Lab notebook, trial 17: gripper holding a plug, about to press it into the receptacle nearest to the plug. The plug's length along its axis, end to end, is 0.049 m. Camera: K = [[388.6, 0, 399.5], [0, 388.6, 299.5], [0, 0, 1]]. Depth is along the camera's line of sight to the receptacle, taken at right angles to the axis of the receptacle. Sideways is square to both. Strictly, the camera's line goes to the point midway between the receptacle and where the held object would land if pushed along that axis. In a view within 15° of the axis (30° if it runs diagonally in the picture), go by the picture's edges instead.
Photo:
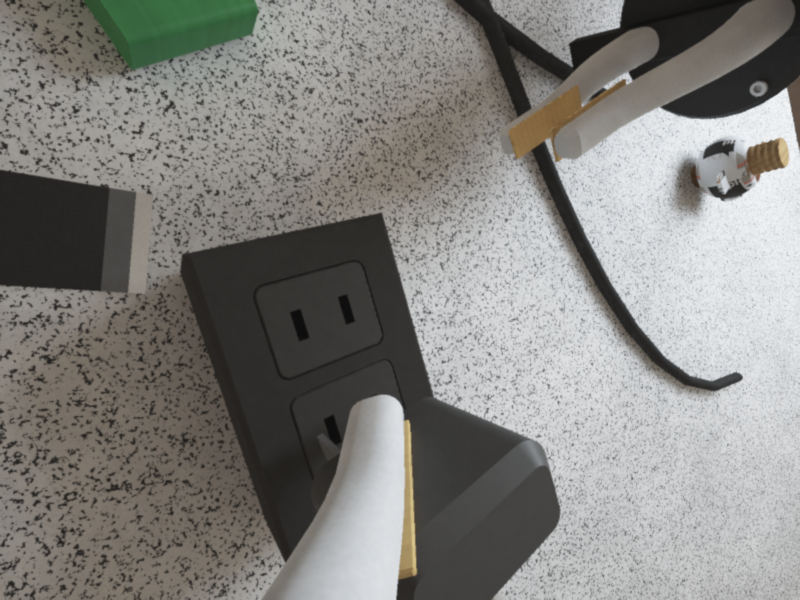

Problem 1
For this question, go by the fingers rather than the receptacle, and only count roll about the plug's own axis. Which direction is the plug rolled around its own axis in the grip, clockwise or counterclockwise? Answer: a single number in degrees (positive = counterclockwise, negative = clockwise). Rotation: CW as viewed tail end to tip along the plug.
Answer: 0
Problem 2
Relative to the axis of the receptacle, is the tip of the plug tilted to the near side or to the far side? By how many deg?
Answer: 4° to the near side
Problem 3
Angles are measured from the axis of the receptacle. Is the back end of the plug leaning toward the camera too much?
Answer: No
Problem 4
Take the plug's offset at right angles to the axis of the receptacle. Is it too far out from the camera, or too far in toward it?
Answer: Too far in toward the camera, 3.1 mm.
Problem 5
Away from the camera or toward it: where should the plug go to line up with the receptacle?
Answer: Away from it
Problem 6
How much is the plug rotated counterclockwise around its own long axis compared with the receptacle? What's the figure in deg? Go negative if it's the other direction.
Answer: 6
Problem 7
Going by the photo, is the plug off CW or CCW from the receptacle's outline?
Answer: It's off 6° CCW.
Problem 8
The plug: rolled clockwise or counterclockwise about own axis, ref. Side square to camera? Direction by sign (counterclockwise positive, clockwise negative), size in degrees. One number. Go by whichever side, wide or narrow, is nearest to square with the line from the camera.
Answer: -24
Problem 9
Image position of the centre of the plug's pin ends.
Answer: (347, 430)
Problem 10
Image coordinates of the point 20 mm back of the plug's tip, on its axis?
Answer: (389, 464)
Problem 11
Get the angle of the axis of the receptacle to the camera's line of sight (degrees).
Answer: 27
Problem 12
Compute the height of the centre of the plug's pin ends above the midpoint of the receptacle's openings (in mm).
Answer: 5.3
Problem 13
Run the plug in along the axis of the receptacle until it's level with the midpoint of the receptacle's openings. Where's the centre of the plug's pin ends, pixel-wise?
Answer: (339, 425)
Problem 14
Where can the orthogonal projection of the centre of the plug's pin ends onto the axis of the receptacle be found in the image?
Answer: (364, 424)
